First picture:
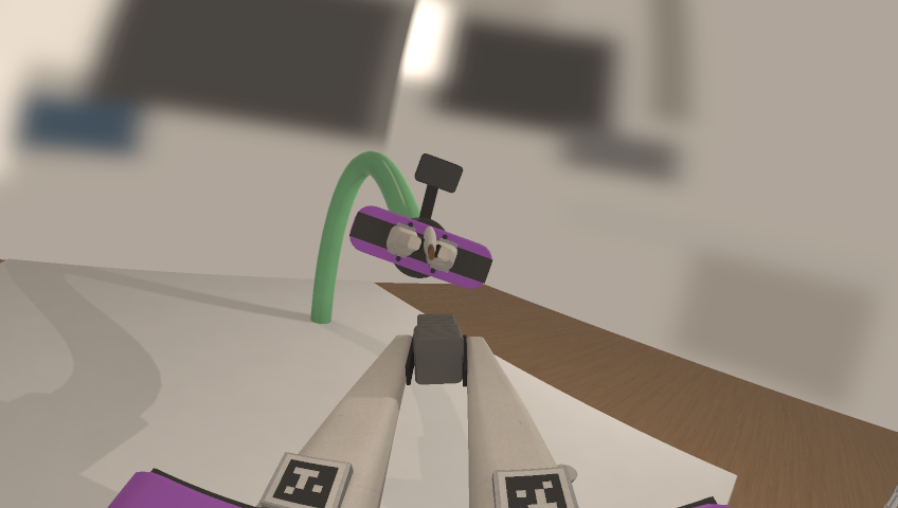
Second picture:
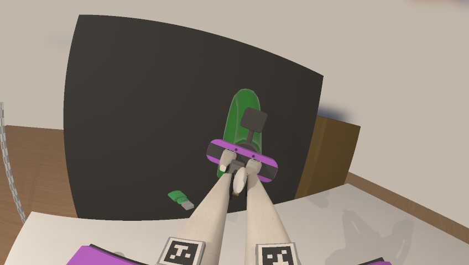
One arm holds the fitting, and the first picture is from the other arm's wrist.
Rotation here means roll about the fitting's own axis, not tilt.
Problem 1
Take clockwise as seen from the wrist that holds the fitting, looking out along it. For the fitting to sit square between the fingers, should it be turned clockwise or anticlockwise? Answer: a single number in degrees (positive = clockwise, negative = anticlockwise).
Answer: -20
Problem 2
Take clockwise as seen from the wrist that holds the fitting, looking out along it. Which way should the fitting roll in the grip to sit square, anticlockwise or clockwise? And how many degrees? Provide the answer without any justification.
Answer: anticlockwise, 20°
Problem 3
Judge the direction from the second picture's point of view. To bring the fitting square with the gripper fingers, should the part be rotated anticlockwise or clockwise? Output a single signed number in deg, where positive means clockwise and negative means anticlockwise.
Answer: -20
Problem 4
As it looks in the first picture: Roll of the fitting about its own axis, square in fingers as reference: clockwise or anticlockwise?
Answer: anticlockwise
